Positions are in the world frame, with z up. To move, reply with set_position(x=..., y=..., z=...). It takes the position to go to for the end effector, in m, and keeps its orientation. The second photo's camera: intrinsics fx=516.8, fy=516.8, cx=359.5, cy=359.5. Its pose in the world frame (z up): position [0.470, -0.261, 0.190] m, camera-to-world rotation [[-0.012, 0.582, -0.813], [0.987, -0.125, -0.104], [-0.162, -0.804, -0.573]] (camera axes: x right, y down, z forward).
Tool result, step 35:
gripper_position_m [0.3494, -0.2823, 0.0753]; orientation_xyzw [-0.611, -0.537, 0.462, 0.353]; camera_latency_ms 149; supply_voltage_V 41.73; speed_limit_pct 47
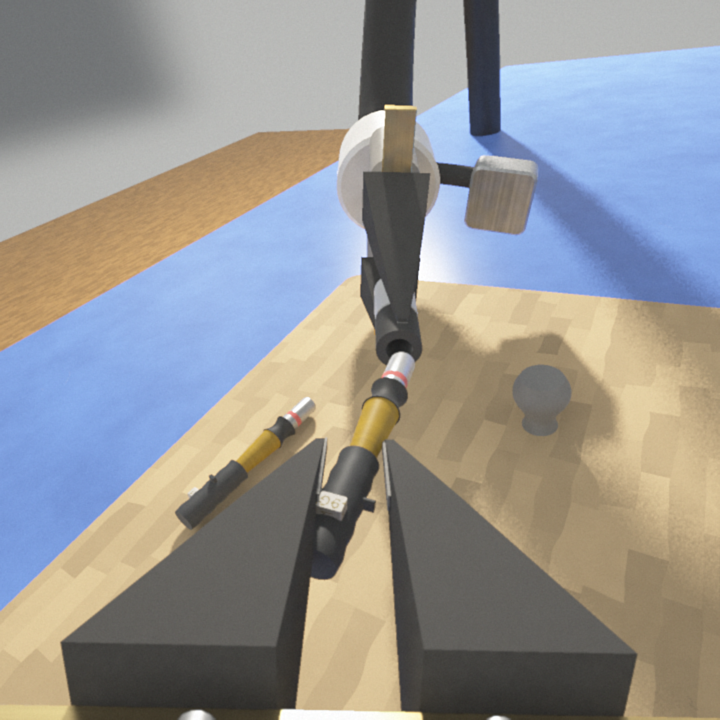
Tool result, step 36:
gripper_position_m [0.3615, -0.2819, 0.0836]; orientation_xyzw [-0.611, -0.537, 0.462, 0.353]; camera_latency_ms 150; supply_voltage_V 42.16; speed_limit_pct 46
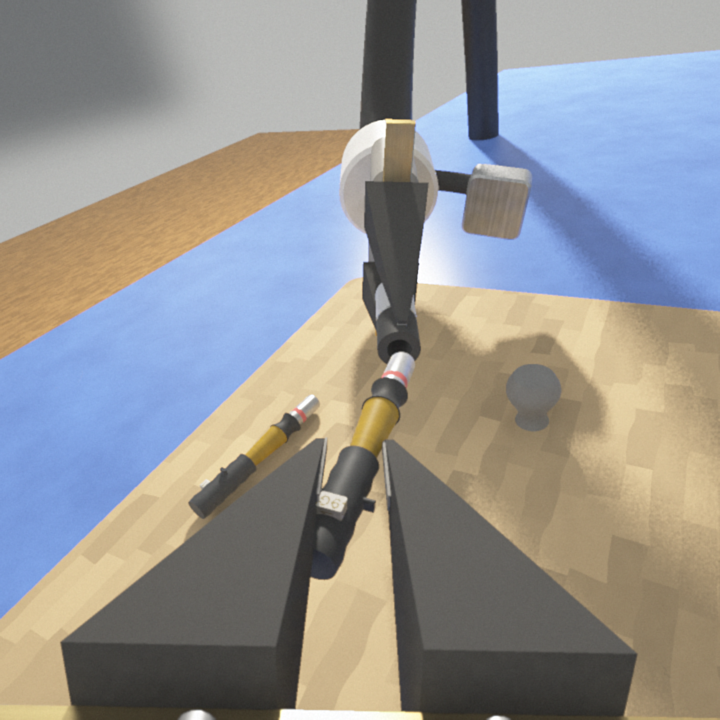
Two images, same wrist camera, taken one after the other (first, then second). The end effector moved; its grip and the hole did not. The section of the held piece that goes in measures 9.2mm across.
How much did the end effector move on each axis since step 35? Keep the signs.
[0.0121, 0.0004, 0.0083]

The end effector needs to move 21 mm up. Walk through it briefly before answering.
Now at [0.3615, -0.2819, 0.0836]
Move by [0.0000, 0.0000, 0.0210]
x: 0.3615 + 0.0000 = 0.3615
y: -0.2819 + 0.0000 = -0.2819
z: 0.0836 + 0.0210 = 0.1046
Answer: set_position(x=0.3615, y=-0.2819, z=0.1046)
